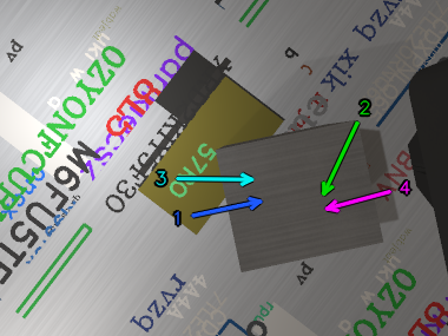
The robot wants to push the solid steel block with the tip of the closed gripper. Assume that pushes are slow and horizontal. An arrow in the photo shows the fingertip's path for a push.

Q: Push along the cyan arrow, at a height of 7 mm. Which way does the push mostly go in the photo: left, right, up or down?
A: right

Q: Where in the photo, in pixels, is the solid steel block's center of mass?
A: (290, 185)

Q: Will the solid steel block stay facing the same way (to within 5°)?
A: Yes.
